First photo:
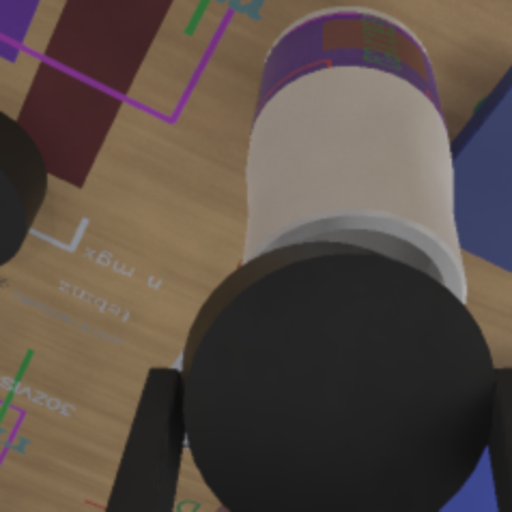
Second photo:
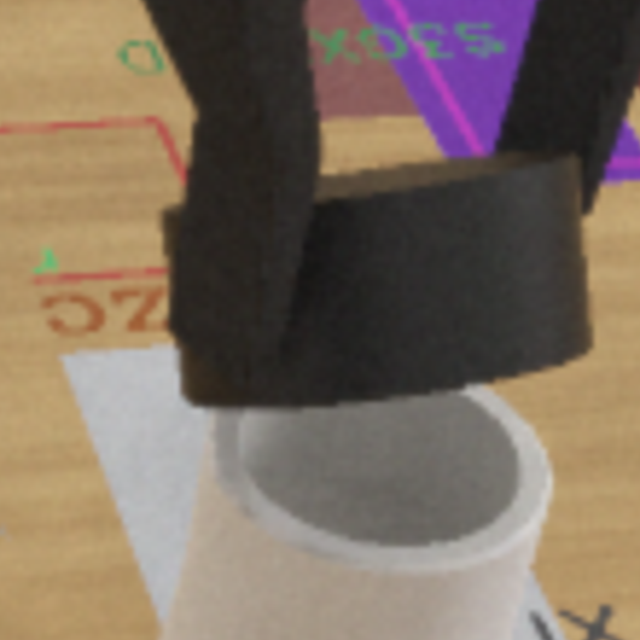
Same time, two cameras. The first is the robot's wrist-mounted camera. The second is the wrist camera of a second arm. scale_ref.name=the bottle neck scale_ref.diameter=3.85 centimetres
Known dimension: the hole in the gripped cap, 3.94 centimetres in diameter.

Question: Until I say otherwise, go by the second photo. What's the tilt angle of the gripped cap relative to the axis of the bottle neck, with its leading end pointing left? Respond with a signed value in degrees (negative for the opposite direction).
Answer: -19

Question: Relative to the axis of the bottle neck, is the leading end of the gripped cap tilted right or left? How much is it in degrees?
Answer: 19° right

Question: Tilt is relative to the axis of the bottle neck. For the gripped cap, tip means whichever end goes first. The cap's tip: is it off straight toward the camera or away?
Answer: Toward, by 29°.

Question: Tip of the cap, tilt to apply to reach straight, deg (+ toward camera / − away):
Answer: -29°

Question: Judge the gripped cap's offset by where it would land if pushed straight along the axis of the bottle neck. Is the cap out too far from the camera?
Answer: No

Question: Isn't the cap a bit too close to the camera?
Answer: Yes

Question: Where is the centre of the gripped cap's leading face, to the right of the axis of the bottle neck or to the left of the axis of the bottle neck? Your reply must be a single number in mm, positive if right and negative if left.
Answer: -1.2

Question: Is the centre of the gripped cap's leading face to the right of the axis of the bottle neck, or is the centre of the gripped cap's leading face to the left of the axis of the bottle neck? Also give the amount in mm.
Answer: 1.2 mm left
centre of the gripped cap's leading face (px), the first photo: (320, 374)
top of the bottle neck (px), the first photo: (352, 302)
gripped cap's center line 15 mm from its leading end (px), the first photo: (338, 398)
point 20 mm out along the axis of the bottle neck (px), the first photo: (354, 388)
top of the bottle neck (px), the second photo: (379, 452)
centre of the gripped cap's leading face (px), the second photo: (385, 373)
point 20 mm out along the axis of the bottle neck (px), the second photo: (413, 304)
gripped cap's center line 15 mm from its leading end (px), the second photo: (370, 229)
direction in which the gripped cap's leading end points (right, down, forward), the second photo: [0.15, 0.95, 0.26]
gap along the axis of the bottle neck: 14.8 mm
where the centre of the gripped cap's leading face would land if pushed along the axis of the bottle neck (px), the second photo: (361, 481)
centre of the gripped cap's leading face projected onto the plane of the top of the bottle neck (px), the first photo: (321, 312)

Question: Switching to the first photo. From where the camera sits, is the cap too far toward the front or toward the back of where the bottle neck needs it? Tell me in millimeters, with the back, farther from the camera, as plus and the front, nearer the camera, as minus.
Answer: +2.3 mm
